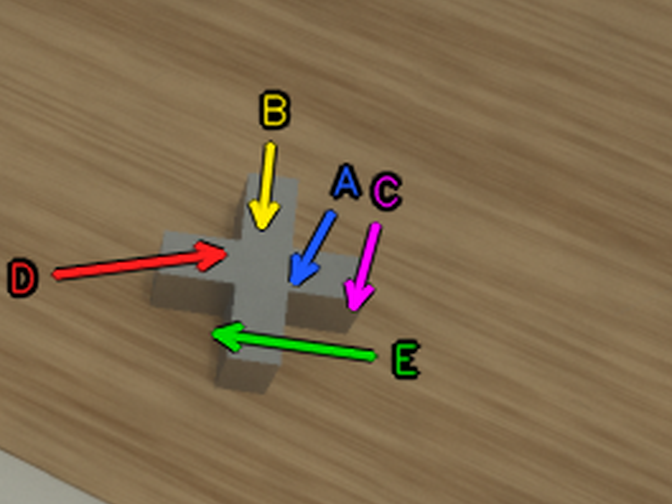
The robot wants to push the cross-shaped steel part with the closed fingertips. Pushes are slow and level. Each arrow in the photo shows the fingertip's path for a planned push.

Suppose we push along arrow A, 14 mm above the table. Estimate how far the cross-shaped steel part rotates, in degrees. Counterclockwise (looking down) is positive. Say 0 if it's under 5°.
-27
